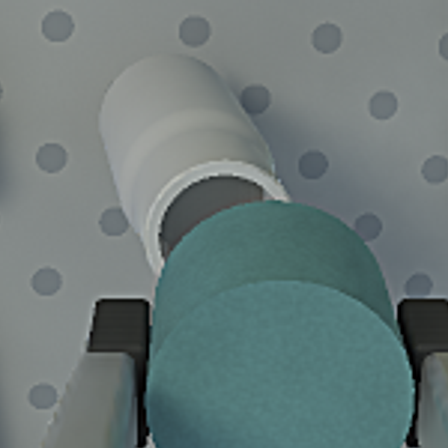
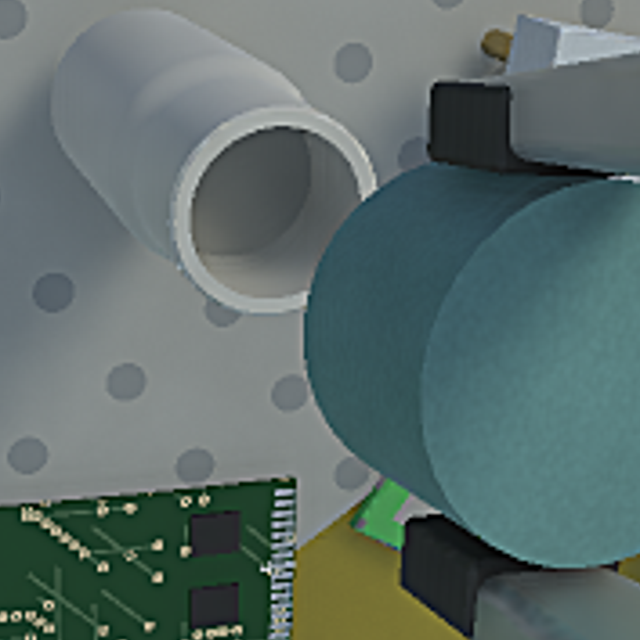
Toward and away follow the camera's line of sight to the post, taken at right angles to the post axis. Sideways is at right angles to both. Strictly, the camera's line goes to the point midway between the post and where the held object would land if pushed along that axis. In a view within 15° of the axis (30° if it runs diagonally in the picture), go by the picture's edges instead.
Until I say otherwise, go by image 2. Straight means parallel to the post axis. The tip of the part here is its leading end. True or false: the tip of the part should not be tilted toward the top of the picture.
False
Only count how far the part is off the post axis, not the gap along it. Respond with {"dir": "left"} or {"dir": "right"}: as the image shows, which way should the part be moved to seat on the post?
{"dir": "left"}
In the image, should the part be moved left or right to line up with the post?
Left
